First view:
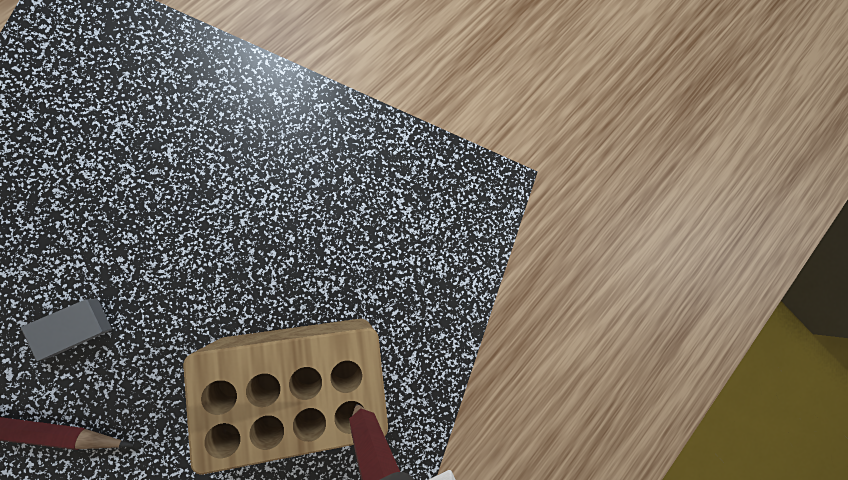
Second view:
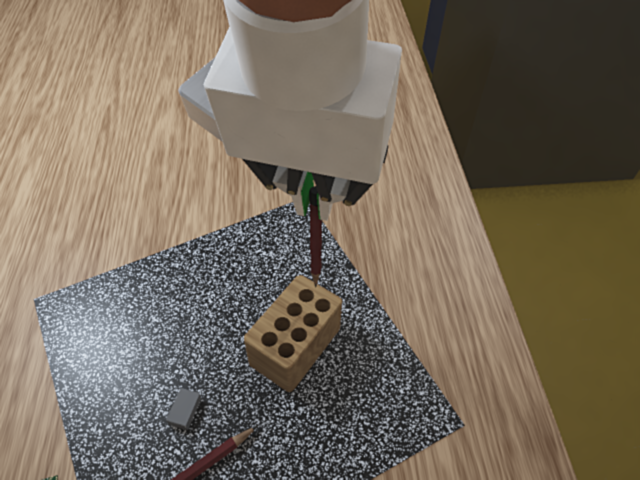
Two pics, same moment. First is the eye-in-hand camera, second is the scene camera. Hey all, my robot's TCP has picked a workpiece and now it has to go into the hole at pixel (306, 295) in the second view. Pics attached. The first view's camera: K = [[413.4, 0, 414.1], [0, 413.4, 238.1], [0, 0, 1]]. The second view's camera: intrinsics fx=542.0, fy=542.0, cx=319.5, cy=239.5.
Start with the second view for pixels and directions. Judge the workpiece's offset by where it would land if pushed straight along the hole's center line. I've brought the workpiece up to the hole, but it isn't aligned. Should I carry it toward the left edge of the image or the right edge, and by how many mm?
The left edge, 8 mm
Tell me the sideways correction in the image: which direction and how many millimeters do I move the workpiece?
Left, 8 mm
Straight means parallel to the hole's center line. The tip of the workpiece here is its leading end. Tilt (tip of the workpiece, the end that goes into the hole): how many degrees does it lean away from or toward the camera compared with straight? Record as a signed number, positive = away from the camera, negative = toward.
-2.3°
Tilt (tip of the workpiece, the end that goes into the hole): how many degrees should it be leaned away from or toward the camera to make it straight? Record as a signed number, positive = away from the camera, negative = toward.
2.3°
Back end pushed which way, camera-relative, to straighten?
Toward the camera.
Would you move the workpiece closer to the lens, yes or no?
No
